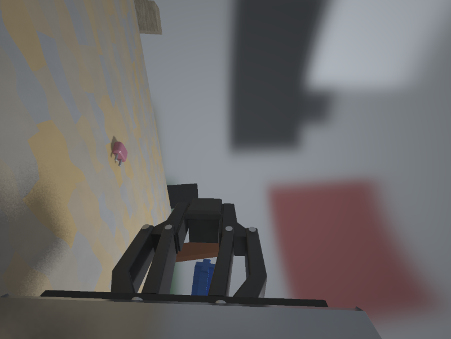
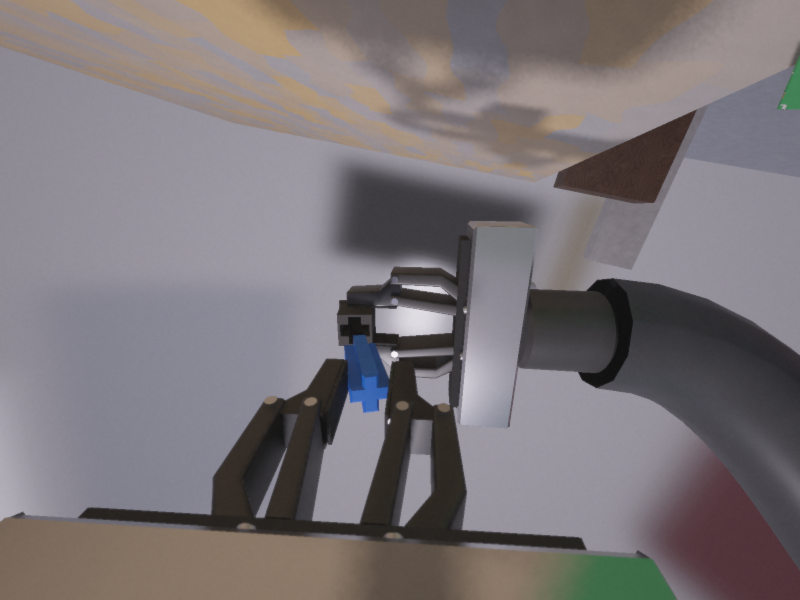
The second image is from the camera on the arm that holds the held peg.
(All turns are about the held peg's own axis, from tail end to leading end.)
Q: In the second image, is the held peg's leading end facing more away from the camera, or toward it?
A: away
